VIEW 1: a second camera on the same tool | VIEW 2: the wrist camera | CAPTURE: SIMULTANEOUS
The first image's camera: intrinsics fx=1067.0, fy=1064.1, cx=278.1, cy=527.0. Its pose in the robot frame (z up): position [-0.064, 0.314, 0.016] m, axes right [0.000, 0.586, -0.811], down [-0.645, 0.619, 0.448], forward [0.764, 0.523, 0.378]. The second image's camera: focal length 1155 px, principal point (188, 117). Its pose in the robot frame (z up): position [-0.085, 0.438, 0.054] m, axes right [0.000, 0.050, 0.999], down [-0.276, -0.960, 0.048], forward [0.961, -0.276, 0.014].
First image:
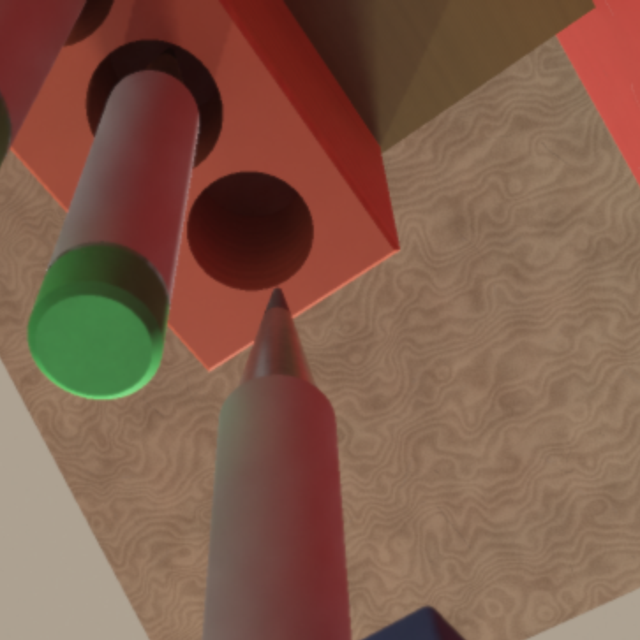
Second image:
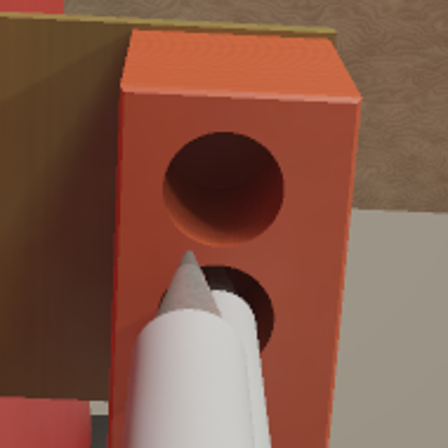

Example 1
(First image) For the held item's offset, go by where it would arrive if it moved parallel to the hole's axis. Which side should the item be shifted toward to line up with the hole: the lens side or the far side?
the far side
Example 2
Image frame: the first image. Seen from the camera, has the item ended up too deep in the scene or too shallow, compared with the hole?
Too shallow
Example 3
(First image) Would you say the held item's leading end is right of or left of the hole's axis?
Right
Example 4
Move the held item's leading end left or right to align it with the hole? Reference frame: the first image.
Left
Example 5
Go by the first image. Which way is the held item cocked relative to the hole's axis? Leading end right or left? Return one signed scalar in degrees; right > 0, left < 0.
0
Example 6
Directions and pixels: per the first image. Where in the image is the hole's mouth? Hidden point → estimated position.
(250, 233)
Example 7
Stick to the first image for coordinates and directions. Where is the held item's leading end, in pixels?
(277, 292)
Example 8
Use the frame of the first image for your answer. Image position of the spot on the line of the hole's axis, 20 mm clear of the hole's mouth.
(247, 291)
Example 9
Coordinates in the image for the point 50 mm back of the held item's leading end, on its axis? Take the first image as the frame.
(277, 519)
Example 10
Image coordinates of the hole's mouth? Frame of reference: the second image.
(223, 190)
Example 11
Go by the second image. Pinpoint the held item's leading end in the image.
(188, 254)
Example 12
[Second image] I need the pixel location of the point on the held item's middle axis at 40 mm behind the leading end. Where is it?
(188, 392)
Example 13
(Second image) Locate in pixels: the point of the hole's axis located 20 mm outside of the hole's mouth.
(227, 234)
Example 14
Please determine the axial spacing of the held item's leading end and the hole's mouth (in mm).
27.5 mm
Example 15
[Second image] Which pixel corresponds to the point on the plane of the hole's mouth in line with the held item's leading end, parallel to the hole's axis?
(188, 191)
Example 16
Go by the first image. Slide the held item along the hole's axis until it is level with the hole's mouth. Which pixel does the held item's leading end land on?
(277, 210)
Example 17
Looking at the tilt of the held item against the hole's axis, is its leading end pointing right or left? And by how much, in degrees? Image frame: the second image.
0°
